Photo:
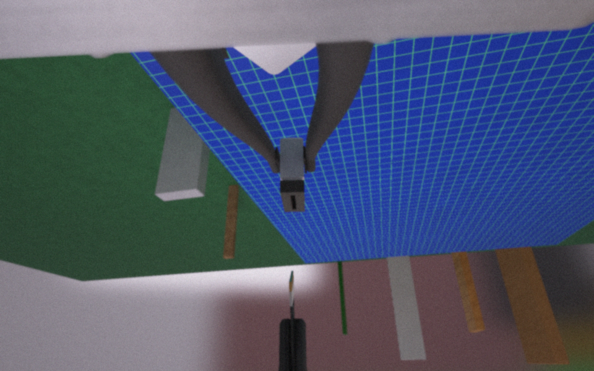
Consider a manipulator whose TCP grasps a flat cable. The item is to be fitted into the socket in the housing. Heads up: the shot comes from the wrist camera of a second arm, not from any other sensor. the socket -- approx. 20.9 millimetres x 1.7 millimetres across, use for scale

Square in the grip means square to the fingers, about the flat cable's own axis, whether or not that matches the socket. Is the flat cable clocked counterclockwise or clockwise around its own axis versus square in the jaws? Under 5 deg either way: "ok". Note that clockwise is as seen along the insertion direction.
clockwise
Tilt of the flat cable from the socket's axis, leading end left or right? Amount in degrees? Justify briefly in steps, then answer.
Leading end at (291,275)
20 mm back along its center line: (292,321)
If it were straight, that would be at (291,325)
The difference has a component of 0.9 px right
At about 2.34 px/mm, that's 0.9 / 2.34 = 0.4 mm
Its back end leans asin(0.4 / 20) = 1° that way, so its leading end points left
Answer: left, 1 deg
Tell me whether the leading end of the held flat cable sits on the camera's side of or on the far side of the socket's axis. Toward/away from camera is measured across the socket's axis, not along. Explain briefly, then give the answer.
Leading end at (291,275), socket at (293,203)
Gap along the axis ≈ 28.5 mm
Pushed straight in, it lands at (290,212)
Its miss has a component of 9.6 px away from the camera
Scale that way ≈ 0.61 px/mm
Offset = 9.6 / 0.61 = 15.7 mm
Answer: far side
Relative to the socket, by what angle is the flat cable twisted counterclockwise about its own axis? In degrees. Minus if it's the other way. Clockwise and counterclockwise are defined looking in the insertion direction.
1
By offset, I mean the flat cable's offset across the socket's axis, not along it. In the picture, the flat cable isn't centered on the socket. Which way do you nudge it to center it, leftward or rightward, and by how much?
Rightward, 1.3 mm
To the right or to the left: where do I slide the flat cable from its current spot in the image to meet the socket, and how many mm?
To the right, 1.3 mm
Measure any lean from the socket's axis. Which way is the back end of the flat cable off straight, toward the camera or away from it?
Away from the camera, by 18°.
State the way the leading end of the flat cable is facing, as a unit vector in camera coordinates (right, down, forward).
[-0.03, -1.00, 0.01]
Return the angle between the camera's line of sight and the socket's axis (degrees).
73 deg
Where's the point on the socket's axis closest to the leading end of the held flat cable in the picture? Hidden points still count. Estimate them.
(294,272)
